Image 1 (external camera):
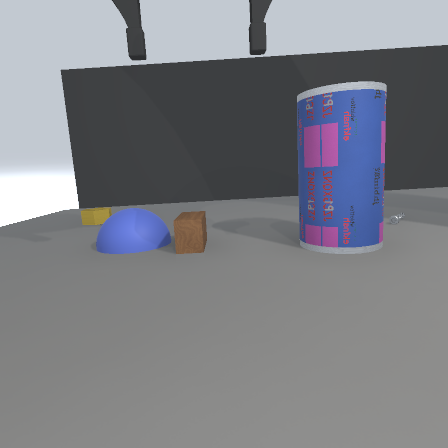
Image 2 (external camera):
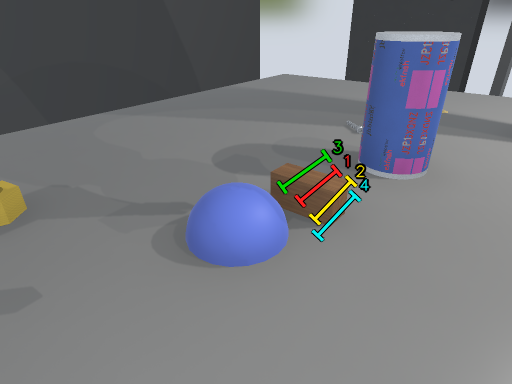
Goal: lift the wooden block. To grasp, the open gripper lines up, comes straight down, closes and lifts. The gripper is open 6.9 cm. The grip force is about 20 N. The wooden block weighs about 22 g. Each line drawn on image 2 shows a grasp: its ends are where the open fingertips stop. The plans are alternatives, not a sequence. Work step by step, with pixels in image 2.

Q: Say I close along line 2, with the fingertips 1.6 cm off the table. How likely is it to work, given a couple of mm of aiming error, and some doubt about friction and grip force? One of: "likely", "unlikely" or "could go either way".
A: Open fingertips: [314, 219] and [351, 181]
Way in: clear.
The fingers overlap it by 1.2 cm from their tips.
Width at the pads: 2.3 cm
Once gripped, the pads press on it head-on.
Weight: about 22 g
Center of mass: [307, 192], 2.2 cm horizontally from the middle of where it's gripped
The pads can hold that.
Answer: likely

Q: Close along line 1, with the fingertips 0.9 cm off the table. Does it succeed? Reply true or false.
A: Open fingertips: [300, 200] and [336, 170]
Way in: a finger hits the wooden block at [295, 177].
Answer: false

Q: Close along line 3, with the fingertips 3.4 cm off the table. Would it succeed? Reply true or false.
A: Open fingertips: [282, 187] and [326, 155]
Way in: clear.
Between the pads: nothing. They close 0.6 cm short of it.
Answer: false
